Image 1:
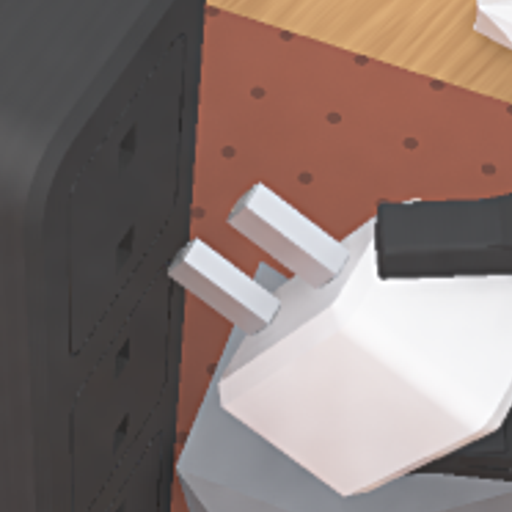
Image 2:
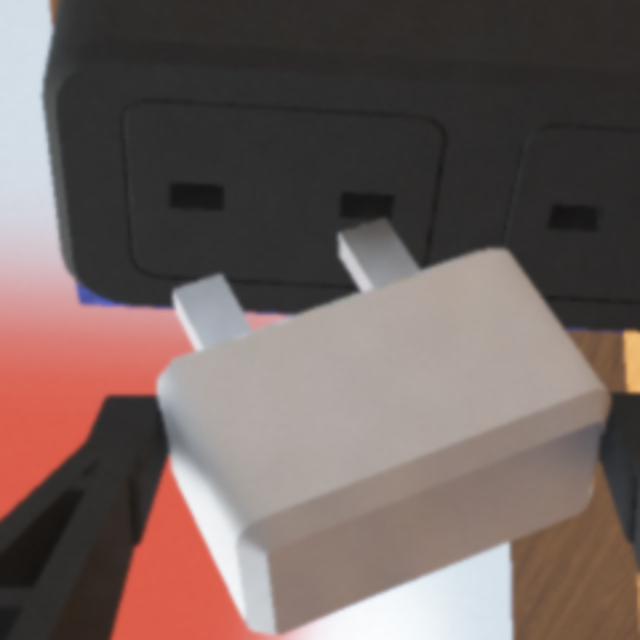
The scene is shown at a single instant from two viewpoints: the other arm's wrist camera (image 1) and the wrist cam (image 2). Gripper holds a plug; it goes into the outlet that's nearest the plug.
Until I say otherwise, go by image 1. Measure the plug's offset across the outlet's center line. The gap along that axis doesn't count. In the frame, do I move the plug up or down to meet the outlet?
down
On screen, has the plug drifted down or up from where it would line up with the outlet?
Up
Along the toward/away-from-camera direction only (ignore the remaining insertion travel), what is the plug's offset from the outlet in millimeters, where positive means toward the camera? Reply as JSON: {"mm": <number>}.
{"mm": -1.1}
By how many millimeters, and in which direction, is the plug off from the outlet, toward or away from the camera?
1.1 mm away from the camera
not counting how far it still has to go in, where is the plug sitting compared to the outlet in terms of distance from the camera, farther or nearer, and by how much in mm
farther, 1.1 mm
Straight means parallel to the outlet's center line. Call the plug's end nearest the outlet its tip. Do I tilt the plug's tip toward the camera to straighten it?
No.
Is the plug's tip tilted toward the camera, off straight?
Yes.
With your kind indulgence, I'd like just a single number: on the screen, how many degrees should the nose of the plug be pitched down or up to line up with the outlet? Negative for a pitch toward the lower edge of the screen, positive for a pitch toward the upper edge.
-12°
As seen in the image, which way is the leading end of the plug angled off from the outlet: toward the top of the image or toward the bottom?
top
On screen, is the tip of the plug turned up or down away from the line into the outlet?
up
